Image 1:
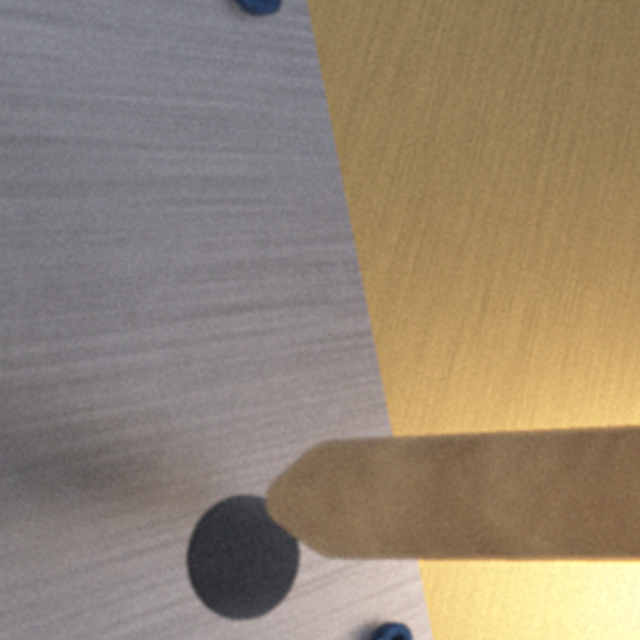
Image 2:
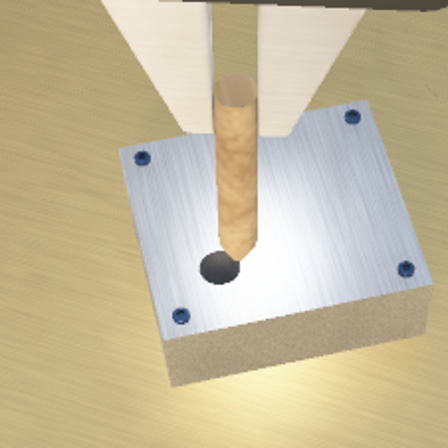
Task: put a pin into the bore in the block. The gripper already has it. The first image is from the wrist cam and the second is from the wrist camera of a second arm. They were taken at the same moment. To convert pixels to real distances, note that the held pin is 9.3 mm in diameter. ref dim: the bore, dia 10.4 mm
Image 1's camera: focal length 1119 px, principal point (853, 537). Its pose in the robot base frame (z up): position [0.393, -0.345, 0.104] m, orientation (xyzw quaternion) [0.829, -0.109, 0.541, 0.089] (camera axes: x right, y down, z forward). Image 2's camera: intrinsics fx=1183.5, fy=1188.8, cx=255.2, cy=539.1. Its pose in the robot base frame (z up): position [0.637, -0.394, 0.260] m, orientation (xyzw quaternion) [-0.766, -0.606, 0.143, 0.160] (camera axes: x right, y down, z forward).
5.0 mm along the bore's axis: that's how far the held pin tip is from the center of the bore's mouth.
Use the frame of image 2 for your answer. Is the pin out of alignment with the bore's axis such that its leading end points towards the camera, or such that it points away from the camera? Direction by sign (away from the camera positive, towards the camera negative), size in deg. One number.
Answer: 0
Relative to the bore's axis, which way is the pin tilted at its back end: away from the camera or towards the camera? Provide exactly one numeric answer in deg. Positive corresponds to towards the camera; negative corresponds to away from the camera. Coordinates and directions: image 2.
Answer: 0
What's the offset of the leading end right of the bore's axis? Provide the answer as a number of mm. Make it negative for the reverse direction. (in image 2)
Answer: 4.7
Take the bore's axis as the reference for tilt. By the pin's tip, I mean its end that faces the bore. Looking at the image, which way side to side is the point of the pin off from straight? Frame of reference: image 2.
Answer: Left
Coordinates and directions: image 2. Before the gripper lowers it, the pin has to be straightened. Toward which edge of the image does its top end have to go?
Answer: Left
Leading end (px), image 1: (287, 500)
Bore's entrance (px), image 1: (246, 557)
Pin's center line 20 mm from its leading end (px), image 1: (484, 496)
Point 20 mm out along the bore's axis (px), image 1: (433, 567)
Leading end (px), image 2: (238, 254)
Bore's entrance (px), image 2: (220, 267)
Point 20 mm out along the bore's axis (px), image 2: (215, 213)
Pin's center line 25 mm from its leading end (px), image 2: (237, 183)
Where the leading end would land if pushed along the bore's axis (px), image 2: (239, 267)
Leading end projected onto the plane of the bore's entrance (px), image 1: (243, 499)
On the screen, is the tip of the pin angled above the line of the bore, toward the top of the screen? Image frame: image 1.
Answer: No
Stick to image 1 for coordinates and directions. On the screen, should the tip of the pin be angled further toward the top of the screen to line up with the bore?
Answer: Yes
